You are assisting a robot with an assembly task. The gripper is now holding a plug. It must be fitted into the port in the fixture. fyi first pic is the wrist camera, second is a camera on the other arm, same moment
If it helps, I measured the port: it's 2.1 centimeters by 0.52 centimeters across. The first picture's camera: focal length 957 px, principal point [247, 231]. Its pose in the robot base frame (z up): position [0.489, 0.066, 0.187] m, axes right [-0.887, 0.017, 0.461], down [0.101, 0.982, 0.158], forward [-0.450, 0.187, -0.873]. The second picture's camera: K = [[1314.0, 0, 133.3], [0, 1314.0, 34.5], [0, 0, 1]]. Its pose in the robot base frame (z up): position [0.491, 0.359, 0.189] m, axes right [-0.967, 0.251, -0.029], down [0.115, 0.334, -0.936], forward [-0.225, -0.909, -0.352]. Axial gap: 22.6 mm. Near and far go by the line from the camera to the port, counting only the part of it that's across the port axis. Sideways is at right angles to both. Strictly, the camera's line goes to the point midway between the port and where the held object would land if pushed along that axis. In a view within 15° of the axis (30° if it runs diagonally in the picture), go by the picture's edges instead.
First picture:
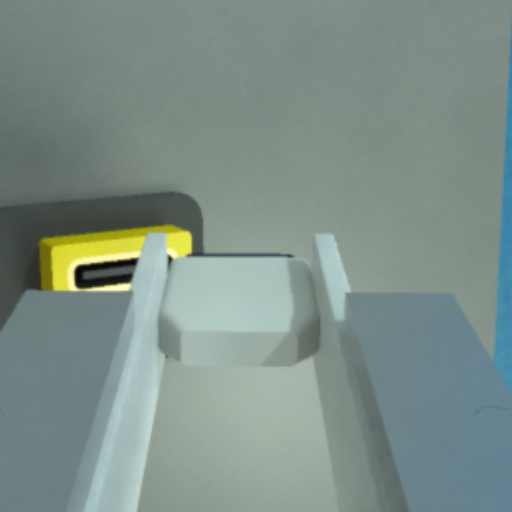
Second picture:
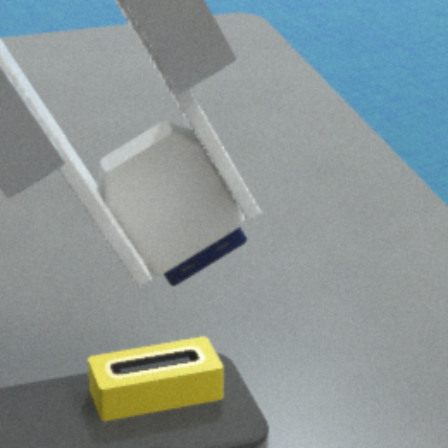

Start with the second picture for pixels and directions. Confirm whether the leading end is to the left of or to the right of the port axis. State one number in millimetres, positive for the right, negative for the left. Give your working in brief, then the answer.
Leading end at [207, 259], port at [155, 362]
Gap along the axis ≈ 22.6 mm
Pushed straight in, it lands at [208, 342]
Its miss has a component of 53.6 px to the right
Scale that way ≈ 4.28 px/mm
Offset = 53.6 / 4.28 = 12.5 mm
Answer: 12.5
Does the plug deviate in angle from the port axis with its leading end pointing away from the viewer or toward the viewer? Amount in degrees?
Away, 14°
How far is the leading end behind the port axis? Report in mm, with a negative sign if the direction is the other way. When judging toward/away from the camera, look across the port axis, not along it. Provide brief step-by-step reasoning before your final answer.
The second picture: leading end at [207, 259], port at [155, 362]
The first picture: leading end at [239, 265], port at [124, 271]
Let g be the gap along the axis, d the offset away from the second picture's camera, and s the offset to the right in the second picture
s ≈ 12.5 mm
In the second picture it looks 22.7 mm out along the axis: 0.82 g + 0.57 d - 0.01 s = 22.7
In the first picture it looks -11.1 mm across the axis (down is positive): -0.95 d - 0.31 s = -11.1
Solving: g = 22.5 mm, d = 7.6 mm
Answer: 7.6
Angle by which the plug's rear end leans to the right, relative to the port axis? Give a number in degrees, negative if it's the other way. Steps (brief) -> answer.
Leading end at [207, 259]
30 mm back along its center line: [150, 169]
If it were straight, that would be at [206, 140]
The difference has a component of 55.7 px to the left
At about 4.54 px/mm, that's 55.7 / 4.54 = 12.3 mm
Its rear end leans asin(12.3 / 30) = 24° that way, so its leading end points to the right
Answer: -24
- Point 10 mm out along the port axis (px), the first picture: [143, 281]
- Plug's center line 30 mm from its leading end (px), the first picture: [239, 329]
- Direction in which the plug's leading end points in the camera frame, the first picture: [-0.01, -0.29, 0.96]
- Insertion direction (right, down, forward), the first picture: [-0.46, -0.16, 0.87]
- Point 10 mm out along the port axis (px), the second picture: [154, 325]
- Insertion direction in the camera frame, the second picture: [0.03, 0.94, 0.35]
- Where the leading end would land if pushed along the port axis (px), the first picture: [189, 244]
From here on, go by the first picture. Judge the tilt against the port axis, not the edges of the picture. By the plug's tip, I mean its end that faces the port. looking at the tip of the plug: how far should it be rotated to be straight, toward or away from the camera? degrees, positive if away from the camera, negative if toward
-21°
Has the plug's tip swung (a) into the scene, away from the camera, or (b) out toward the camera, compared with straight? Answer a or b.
a
